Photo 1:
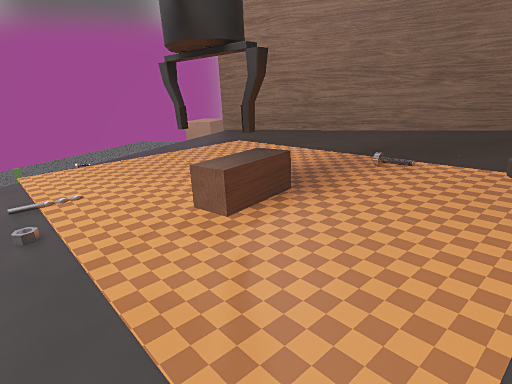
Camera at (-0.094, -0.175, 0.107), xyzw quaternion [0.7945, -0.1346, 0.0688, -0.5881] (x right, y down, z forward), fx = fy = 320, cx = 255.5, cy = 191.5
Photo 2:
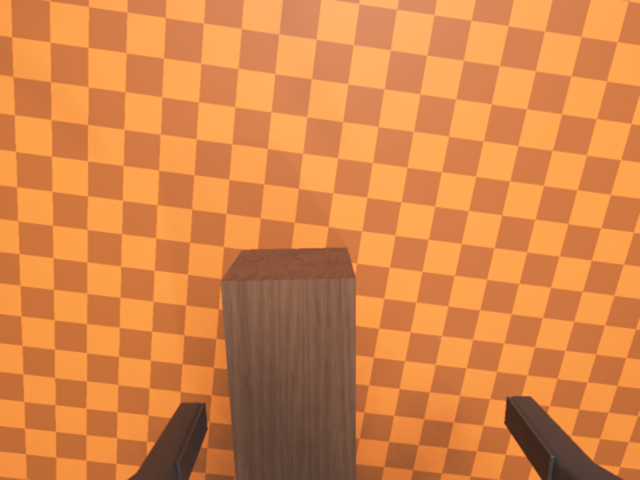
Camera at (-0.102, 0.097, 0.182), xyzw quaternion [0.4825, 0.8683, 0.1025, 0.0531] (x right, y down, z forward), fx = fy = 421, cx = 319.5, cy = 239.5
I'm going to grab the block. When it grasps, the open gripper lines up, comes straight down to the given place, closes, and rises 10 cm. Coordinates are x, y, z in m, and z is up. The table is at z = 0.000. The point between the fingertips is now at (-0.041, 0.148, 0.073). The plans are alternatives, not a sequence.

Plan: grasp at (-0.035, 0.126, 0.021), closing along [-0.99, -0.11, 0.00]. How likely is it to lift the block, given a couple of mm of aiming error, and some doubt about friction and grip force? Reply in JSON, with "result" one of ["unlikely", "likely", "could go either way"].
{"result": "unlikely"}

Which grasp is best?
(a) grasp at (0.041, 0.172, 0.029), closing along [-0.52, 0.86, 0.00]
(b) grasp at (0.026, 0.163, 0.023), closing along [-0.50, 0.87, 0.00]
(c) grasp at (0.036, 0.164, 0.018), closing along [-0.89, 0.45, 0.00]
(b)

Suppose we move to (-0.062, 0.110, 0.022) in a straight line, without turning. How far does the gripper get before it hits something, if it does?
All the way

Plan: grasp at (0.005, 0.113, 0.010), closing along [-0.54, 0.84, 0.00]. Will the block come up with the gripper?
No

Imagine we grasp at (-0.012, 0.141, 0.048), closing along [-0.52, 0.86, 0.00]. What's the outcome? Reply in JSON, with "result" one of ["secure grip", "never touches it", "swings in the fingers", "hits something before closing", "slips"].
{"result": "never touches it"}
